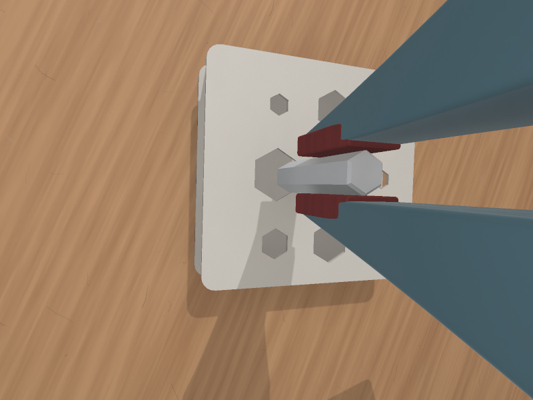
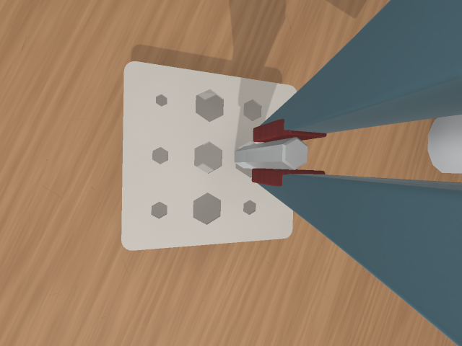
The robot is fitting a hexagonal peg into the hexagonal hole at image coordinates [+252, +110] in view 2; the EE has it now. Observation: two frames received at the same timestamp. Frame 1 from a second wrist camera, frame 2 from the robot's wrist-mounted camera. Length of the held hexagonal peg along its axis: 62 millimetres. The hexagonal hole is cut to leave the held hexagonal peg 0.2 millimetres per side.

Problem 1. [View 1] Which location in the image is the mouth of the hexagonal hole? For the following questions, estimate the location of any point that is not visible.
(274, 243)
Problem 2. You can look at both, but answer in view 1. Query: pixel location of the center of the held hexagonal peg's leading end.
(288, 177)
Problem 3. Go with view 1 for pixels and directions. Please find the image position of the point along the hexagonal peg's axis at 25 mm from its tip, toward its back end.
(312, 176)
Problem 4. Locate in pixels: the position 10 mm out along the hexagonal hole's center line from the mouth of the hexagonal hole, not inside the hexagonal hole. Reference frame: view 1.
(282, 247)
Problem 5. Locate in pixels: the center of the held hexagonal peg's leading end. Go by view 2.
(243, 157)
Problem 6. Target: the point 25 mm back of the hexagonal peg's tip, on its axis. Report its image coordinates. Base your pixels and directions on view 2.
(259, 156)
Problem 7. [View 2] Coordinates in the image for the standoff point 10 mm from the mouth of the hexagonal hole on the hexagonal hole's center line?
(259, 106)
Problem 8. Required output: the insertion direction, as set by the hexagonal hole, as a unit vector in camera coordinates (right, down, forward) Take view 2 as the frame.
[-0.32, -0.04, 0.95]
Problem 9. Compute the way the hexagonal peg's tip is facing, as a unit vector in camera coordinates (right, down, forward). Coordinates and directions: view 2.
[-0.32, -0.03, 0.95]
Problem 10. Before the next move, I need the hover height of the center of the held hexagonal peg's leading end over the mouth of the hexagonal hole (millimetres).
0
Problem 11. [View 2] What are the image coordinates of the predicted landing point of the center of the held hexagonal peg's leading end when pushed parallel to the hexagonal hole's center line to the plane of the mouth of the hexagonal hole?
(242, 157)
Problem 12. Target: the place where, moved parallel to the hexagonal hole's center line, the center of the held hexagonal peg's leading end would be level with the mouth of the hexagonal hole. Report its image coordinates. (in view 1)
(288, 177)
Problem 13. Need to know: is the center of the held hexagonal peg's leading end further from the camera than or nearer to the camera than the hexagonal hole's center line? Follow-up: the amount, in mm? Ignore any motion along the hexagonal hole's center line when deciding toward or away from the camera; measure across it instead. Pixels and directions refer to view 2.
16 mm nearer
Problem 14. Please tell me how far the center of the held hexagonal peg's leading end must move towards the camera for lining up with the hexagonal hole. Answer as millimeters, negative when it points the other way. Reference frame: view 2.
-16
